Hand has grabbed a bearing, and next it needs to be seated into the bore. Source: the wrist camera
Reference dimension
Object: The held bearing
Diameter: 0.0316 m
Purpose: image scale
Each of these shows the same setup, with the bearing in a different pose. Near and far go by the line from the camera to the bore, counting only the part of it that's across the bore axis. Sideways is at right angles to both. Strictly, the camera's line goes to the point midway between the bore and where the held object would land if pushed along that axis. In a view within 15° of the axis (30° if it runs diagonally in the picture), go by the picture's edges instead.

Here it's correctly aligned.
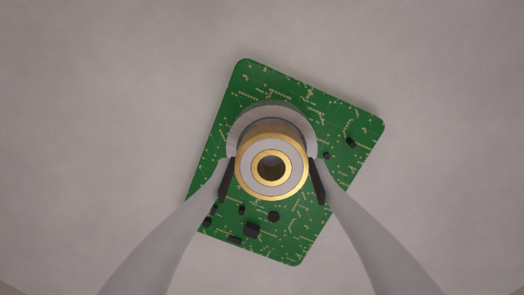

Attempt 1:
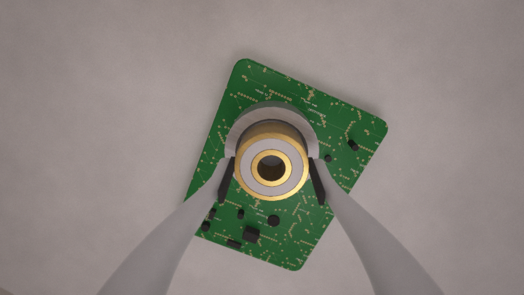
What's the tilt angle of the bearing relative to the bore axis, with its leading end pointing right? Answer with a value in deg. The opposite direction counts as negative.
0

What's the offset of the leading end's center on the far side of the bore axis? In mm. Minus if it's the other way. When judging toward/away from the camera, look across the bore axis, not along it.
0.0

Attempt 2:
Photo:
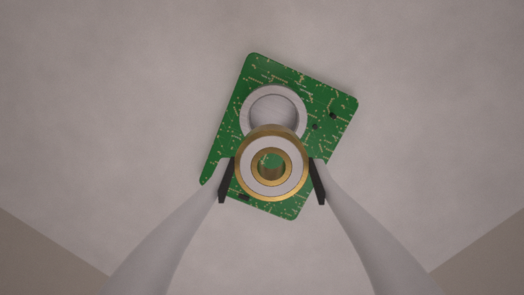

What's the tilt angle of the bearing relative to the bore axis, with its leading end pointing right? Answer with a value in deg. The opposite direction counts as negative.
0

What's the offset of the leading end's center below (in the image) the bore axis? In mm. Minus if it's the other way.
5.9

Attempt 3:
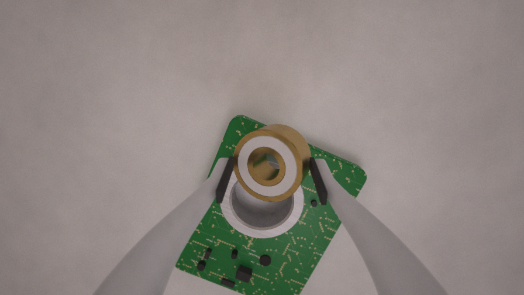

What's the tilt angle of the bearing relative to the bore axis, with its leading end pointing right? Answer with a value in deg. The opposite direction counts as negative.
20

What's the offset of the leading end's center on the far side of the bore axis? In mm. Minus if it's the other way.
-27.3

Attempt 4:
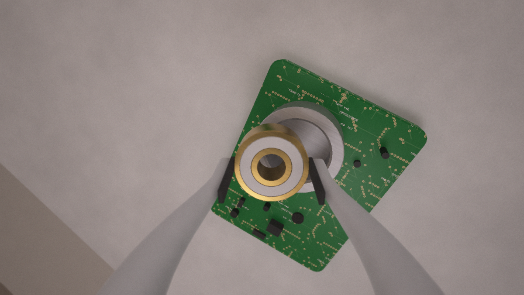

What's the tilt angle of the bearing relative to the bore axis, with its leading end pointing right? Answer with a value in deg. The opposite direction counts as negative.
-11

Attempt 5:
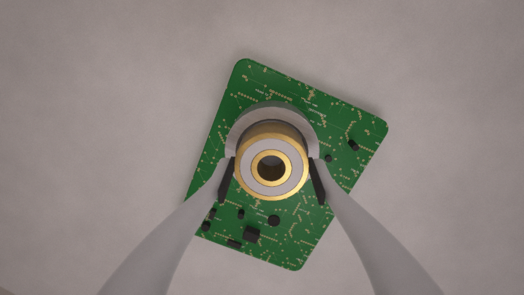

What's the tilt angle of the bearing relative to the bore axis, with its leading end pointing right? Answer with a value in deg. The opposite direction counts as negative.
0

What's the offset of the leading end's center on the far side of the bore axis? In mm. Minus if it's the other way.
0.0

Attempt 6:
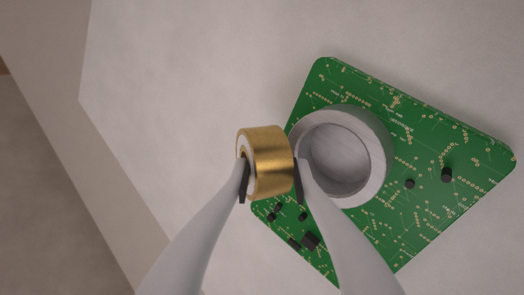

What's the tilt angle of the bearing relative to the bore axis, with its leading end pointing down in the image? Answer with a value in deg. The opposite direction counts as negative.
23

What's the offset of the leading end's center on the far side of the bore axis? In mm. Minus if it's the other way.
15.2
